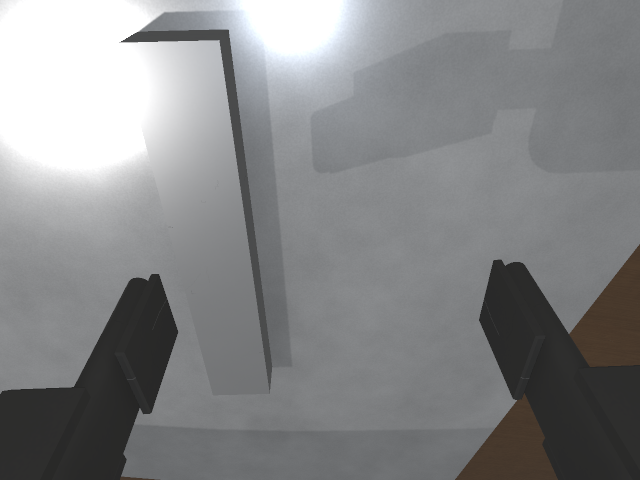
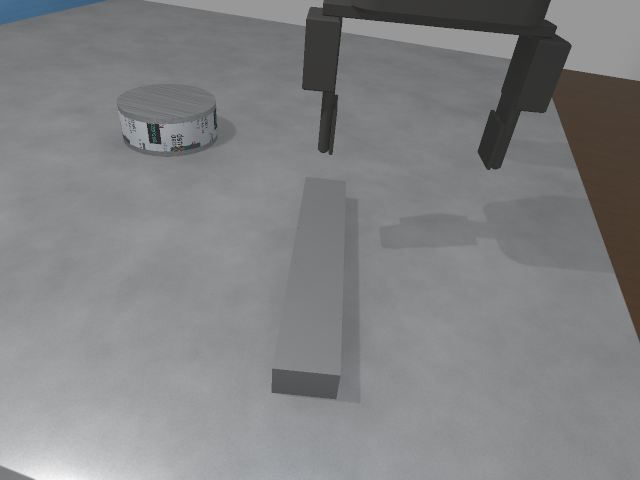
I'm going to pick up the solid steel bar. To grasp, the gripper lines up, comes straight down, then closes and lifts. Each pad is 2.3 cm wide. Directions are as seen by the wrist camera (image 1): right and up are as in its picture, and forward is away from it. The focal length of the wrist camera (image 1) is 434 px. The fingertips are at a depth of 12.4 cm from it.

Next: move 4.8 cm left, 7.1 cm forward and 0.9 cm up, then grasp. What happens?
It's held firmly, and lifts cleanly.

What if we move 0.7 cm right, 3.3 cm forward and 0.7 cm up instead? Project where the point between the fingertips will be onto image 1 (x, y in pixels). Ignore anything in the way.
(345, 265)
